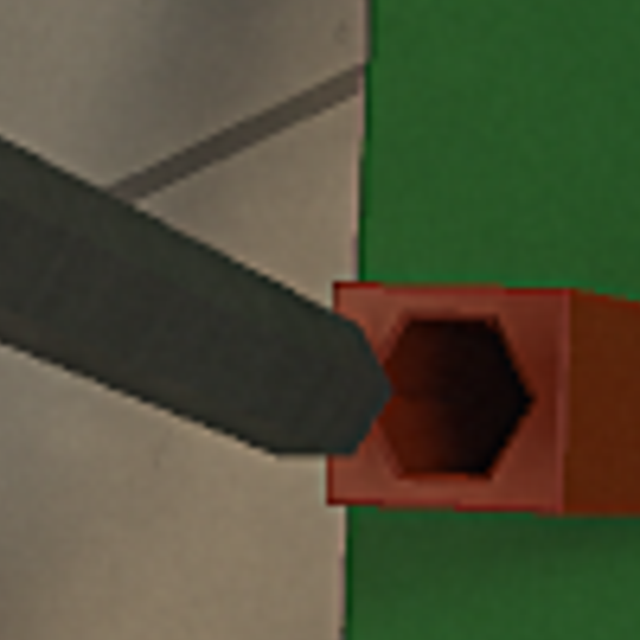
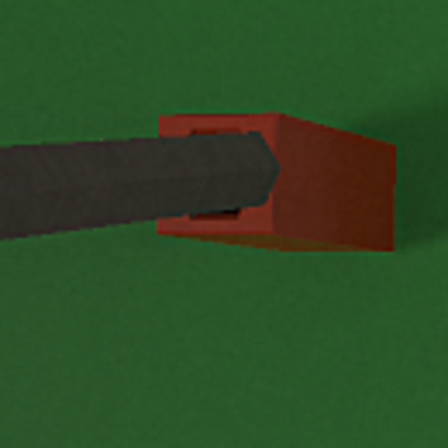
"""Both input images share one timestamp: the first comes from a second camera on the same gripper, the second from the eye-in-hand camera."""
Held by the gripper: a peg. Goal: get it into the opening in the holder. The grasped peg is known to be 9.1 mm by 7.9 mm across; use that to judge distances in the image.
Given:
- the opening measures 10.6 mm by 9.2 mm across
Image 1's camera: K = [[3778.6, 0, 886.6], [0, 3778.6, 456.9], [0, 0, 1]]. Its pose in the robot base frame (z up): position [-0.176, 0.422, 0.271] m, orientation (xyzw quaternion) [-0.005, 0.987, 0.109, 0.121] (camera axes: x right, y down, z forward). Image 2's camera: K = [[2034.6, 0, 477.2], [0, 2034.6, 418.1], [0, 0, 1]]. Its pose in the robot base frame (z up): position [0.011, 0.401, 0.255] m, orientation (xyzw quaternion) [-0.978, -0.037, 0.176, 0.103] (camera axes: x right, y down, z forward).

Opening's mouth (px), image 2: (215, 173)
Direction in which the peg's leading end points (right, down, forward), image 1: [0.23, 0.16, 0.96]
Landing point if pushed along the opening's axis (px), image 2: (263, 173)
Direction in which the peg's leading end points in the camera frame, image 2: [0.35, -0.16, 0.92]
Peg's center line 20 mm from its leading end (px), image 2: (150, 178)

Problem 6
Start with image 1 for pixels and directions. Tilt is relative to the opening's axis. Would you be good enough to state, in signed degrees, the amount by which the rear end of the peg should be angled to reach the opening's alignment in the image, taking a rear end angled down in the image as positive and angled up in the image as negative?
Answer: +8°
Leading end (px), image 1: (320, 391)
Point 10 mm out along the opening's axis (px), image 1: (383, 391)
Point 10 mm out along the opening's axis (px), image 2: (170, 165)
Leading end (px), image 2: (243, 169)
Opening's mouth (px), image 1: (444, 397)

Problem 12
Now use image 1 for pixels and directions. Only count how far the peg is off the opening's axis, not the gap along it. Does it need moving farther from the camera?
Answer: No.

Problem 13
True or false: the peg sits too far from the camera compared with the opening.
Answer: True
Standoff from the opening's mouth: 0.5 cm
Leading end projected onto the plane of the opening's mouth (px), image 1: (350, 394)
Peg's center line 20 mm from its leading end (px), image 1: (181, 327)
